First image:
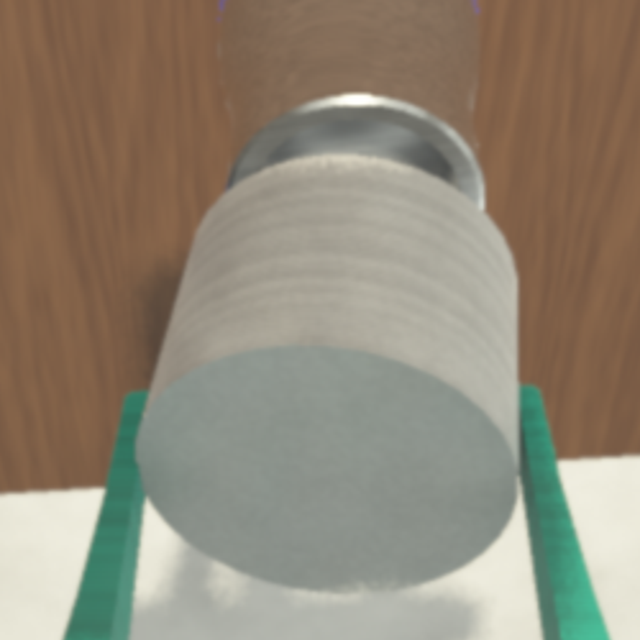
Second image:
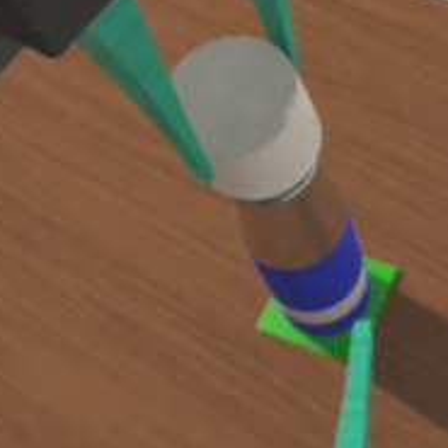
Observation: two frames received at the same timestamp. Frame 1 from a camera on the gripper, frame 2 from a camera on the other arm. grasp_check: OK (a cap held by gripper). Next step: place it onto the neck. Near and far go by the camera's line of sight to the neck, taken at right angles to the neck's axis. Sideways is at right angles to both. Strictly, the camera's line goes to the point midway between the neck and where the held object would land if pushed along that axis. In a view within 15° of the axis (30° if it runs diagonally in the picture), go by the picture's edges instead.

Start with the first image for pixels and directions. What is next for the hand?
Tilt the cap's back end 7 deg right, pivoting on its leading end. Shift the cap 0.06 cm right and 0.12 cm toward the camera. Then push it straight on.
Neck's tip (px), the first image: [355, 207]
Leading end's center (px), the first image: [352, 284]
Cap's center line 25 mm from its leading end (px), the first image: [325, 478]
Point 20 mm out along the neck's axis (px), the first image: [359, 337]
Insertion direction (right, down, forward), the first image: [-0.02, -0.63, 0.78]
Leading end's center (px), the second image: [259, 141]
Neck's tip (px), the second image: [266, 159]
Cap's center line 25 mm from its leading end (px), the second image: [229, 96]
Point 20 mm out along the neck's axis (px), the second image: [248, 119]
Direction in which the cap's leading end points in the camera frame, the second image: [0.09, 0.37, 0.92]
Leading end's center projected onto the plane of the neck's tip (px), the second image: [268, 162]
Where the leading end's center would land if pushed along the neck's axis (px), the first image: [349, 216]
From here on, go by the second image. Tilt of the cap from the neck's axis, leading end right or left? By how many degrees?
Right, 5 deg
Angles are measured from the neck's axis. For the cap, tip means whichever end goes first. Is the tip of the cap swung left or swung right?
It's swung right.
